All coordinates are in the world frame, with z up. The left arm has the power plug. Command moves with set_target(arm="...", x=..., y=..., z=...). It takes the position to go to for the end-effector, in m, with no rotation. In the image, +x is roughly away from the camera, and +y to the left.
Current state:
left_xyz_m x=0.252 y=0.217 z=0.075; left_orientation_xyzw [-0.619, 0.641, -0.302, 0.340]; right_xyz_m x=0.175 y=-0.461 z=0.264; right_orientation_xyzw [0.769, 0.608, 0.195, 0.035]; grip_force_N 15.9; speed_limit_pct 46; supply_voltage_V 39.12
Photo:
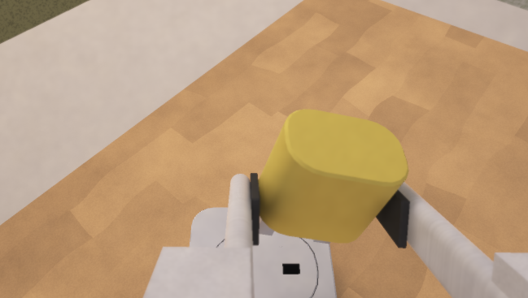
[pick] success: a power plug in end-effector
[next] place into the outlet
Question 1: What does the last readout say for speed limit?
46%

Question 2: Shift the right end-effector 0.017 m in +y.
set_target(arm="right", x=0.175, y=-0.444, z=0.264)

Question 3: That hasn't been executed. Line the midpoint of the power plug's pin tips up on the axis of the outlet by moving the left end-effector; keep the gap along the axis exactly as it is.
set_target(arm="left", x=0.249, y=0.228, z=0.075)
